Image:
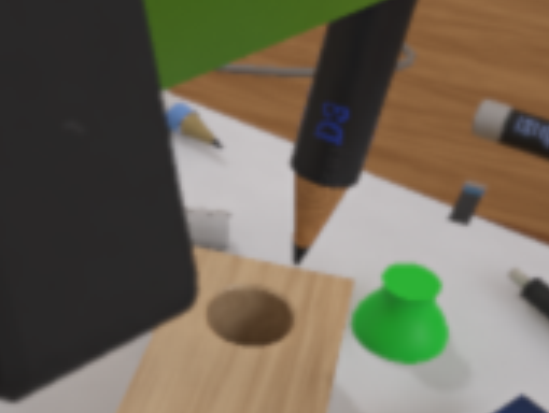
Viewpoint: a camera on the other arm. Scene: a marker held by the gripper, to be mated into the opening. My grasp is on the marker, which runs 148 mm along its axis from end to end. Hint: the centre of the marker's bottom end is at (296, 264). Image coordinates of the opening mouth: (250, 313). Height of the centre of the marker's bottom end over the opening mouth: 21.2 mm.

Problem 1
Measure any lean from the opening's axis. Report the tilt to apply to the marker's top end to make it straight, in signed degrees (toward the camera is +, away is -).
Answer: +7°

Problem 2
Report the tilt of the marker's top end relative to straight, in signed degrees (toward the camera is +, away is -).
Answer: -7°

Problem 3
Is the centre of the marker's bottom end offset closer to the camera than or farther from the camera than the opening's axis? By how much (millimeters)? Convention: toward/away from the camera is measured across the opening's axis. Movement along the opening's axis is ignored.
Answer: closer, 1 mm

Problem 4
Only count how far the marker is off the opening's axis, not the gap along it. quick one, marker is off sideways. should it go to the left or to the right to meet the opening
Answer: to the left

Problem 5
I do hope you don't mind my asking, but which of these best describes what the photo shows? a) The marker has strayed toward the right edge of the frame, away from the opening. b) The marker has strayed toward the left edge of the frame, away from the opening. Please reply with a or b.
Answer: a

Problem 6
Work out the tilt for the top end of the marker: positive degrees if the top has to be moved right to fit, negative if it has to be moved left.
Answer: -7°

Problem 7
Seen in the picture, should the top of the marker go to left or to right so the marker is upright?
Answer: left
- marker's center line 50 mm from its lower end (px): (347, 94)
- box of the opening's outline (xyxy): [206, 285, 294, 344]
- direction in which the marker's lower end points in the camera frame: [-0.20, 0.81, 0.55]
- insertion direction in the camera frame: [-0.06, 0.76, 0.64]
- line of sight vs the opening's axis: 48°
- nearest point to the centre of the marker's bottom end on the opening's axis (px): (256, 256)
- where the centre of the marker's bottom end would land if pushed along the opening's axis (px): (287, 320)
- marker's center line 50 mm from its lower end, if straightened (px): (320, 100)
